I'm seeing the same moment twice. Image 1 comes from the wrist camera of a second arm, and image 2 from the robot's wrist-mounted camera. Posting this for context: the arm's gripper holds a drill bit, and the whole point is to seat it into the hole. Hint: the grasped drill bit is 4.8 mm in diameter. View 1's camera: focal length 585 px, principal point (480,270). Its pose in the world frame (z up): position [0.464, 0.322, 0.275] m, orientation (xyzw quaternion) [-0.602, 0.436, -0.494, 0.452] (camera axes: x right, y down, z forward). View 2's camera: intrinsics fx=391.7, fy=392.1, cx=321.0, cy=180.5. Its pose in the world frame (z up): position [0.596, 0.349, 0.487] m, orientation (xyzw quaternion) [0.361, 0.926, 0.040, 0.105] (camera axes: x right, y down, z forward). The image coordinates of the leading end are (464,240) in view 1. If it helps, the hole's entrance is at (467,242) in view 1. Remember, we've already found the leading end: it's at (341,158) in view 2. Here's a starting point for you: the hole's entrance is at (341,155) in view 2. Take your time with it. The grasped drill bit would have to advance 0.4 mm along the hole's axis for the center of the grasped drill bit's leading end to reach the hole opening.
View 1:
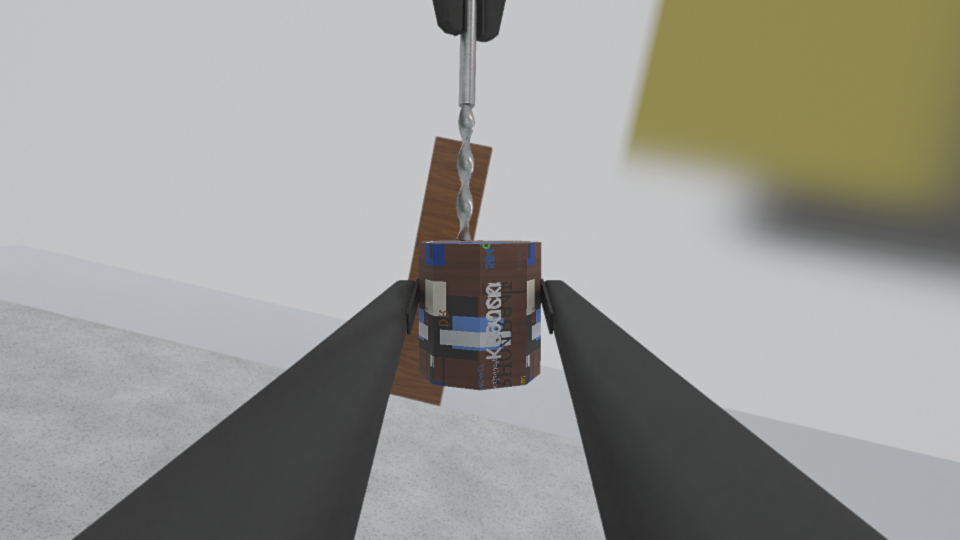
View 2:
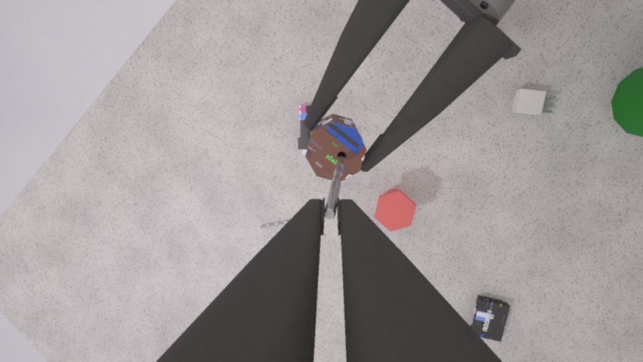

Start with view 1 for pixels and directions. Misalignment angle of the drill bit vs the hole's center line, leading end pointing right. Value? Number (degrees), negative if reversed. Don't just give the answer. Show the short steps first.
Leading end at (464,240)
50 mm back along its center line: (467,69)
If it were straight, that would be at (463,61)
The difference has a component of 3.7 px right
At about 3.51 px/mm, that's 3.7 / 3.51 = 1.1 mm
Its rear end leans asin(1.1 / 50) = 1° that way, so its leading end points left
Answer: -1
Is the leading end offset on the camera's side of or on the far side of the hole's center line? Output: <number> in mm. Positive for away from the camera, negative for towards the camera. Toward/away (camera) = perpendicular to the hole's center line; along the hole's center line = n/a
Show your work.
View 1: leading end at (464,240), hole at (467,242)
View 2: leading end at (341,158), hole at (341,155)
Let g be the gap along the axis, d the offset away from view 1's camera, and s the offset to the right in view 1
s ≈ -0.8 mm
In view 1 it looks 0.4 mm out along the axis: 1.0 g + 0.03 d = 0.4
In view 2 it looks 1.5 mm out along the axis: 0.24 g + 0.71 d - 0.67 s = 1.5
Solving: g = 0.4 mm, d = 1.2 mm
Answer: +1.2
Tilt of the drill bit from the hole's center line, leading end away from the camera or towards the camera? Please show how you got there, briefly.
If it were straight, the drill bit would be seen about 88° from end-on
It's seen about 95° from end-on
Its rear end leans 95 - 88 = 7° away from the camera, so its leading end points towards the camera
Answer: Towards
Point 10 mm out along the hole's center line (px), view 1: (467,206)
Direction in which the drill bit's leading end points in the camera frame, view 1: [-0.02, 1.00, -0.05]
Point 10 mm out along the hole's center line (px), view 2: (342,160)
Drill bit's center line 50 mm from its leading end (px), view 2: (334,194)
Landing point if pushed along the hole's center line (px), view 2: (341,158)
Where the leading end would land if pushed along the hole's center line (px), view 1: (464,241)
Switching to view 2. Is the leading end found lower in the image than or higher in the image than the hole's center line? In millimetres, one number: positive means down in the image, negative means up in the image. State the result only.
+1.5
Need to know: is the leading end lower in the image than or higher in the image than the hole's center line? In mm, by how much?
Lower, 1.5 mm
